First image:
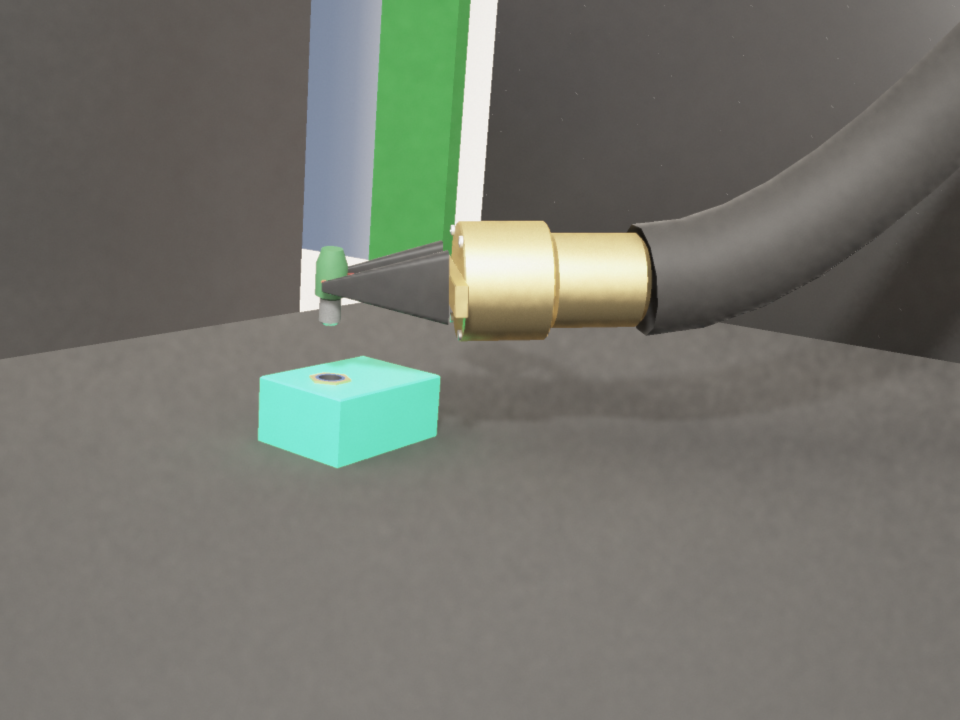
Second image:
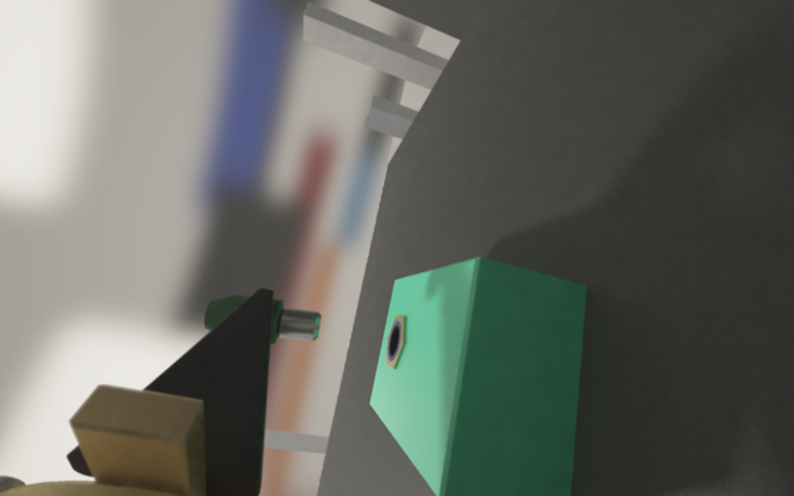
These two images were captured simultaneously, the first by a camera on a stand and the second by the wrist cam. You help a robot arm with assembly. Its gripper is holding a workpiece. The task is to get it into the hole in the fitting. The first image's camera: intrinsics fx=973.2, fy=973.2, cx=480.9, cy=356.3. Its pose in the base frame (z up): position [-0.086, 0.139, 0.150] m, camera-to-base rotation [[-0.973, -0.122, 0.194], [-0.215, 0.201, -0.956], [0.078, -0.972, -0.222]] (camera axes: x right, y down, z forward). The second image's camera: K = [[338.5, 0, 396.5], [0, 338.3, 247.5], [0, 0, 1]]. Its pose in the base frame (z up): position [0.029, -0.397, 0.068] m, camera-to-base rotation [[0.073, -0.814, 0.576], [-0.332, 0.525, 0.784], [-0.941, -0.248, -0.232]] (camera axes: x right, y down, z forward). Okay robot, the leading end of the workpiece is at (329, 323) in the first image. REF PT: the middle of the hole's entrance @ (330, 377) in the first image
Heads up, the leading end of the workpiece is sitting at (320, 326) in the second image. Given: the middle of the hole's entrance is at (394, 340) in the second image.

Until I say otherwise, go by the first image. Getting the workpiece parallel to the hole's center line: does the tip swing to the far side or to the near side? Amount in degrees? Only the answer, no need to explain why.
7° to the near side
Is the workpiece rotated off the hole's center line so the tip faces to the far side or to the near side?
far side
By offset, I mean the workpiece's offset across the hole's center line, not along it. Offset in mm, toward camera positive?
2 mm
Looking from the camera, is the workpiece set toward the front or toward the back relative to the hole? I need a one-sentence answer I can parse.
It is set toward the front.
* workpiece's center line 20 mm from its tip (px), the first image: (331, 282)
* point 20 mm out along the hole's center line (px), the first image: (332, 336)
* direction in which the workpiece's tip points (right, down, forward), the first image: [-0.09, 0.94, 0.34]
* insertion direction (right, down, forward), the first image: [-0.08, 0.97, 0.22]
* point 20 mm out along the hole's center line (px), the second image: (339, 330)
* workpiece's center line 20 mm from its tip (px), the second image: (260, 319)
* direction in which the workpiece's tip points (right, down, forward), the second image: [0.98, 0.15, 0.16]
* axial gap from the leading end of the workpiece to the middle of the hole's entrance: 27 mm
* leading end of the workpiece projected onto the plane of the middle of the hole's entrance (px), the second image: (392, 340)
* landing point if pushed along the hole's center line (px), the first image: (327, 378)
